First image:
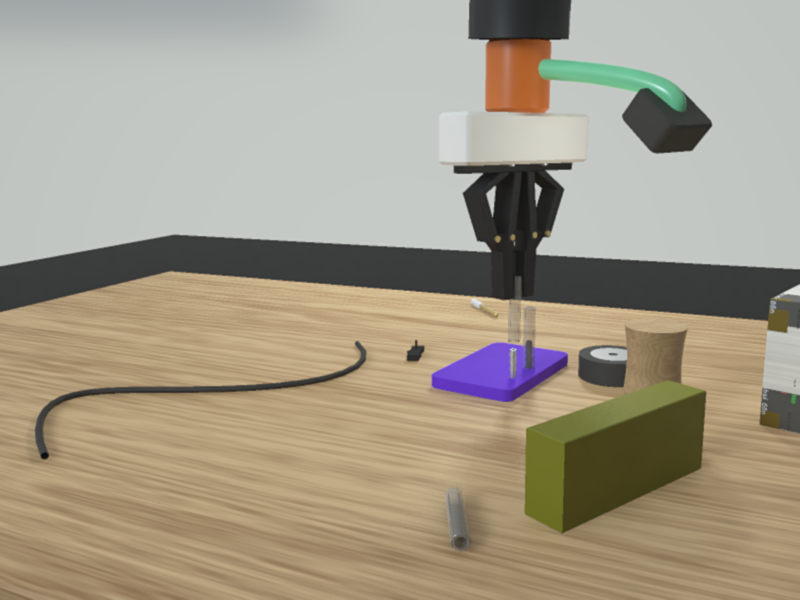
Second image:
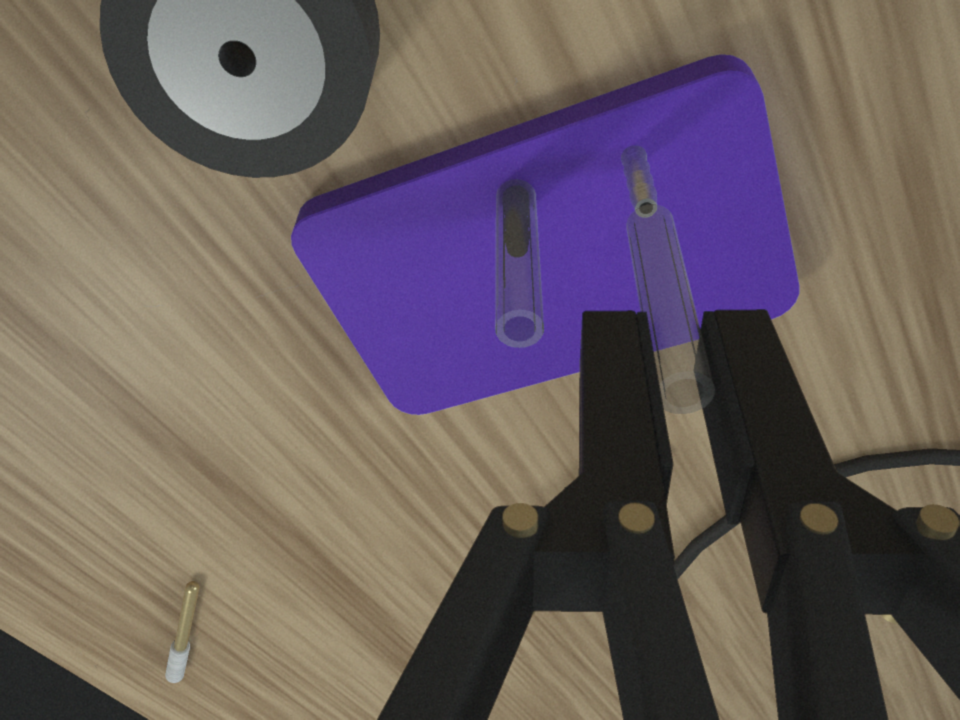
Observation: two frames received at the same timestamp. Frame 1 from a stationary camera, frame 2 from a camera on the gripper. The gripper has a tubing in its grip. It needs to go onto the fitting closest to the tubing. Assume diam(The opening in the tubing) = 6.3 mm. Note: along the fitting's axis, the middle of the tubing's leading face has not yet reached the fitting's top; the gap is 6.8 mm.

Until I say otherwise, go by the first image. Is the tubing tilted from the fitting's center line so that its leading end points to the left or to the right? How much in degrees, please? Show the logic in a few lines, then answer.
Leading end at (513, 341)
50 mm back along its center line: (515, 277)
If it were straight, that would be at (514, 277)
The difference has a component of 0.6 px to the right
At about 1.33 px/mm, that's 0.6 / 1.33 = 0.5 mm
Its back end leans asin(0.5 / 50) = 1° that way, so its leading end points to the left
Answer: 1° left

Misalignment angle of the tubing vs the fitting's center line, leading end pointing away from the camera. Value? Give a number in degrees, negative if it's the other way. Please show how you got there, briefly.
If it were straight, the tubing would be seen about 75° from end-on
It's seen about 76° from end-on
Its back end leans 76 - 75 = 1° further from the camera, so its leading end points nearer to the camera
Answer: -1

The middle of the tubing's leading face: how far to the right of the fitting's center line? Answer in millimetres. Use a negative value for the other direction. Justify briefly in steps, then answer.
Leading end at (513, 341), fitting at (513, 349)
Gap along the axis ≈ 6.8 mm
Pushed straight on, it lands at (513, 349)
Its miss has a component of 0.6 px to the right
Scale that way ≈ 1.3 px/mm
Offset = 0.6 / 1.3 = 0.5 mm
Answer: +0.5

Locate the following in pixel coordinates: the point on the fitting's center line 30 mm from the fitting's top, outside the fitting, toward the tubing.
(513, 311)

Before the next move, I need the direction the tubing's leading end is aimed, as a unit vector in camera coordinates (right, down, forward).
[0.01, 0.98, 0.20]

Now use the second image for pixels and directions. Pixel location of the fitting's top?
(646, 208)

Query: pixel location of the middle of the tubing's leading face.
(649, 223)

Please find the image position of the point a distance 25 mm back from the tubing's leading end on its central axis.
(664, 297)

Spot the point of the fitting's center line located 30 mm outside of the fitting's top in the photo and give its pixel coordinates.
(666, 292)

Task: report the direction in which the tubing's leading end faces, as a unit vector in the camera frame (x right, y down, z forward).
[0.03, -0.66, 0.75]

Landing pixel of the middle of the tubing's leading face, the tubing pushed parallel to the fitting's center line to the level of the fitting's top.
(645, 206)
